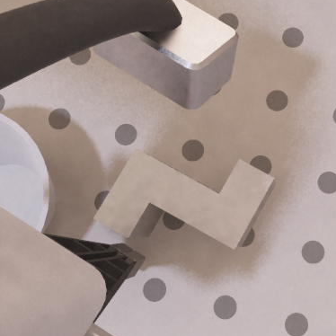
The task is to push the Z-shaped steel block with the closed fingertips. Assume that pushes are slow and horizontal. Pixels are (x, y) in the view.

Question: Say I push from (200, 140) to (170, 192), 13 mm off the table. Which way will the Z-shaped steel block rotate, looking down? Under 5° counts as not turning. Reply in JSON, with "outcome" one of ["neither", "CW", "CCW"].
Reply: {"outcome": "CCW"}
